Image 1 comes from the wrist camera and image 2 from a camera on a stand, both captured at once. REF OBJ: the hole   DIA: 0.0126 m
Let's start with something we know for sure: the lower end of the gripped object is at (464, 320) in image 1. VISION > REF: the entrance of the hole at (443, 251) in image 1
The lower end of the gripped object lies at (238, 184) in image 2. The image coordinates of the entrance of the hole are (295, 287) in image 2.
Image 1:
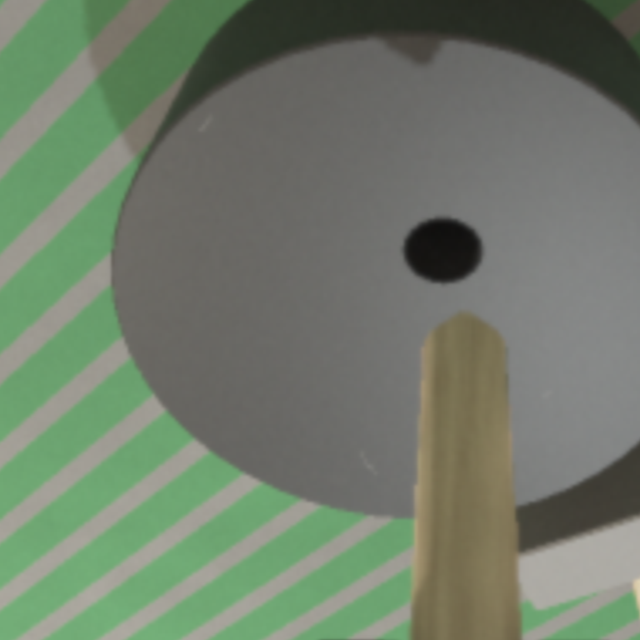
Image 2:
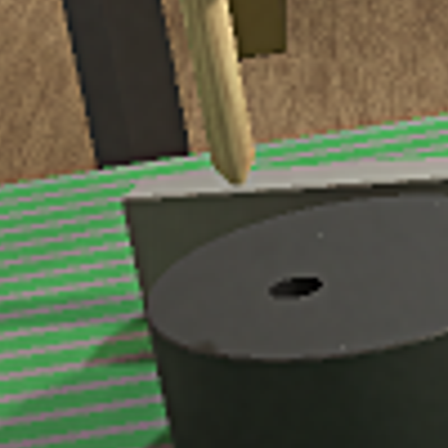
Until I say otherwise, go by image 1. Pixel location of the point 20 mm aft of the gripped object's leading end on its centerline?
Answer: (465, 430)
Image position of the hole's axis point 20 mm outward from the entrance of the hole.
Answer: (440, 331)
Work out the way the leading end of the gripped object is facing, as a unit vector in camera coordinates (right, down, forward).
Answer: [0.02, -0.55, 0.84]
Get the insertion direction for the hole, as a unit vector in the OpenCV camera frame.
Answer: [0.02, -0.55, 0.84]
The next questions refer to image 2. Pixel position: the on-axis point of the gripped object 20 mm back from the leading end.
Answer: (222, 101)
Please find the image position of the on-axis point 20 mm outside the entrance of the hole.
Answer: (281, 208)
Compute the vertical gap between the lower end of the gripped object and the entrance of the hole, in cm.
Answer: 2.89
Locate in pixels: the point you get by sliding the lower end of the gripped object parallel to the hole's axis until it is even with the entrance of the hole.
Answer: (260, 300)
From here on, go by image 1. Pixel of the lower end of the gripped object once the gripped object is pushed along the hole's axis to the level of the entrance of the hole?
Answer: (464, 202)
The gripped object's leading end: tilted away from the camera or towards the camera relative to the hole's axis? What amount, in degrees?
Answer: 0 degrees
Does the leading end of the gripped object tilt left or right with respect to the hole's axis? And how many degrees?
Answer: 0 degrees
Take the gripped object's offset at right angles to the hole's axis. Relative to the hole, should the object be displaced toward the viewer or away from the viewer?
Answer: Away from the viewer
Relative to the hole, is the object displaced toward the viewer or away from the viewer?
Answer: Toward the viewer
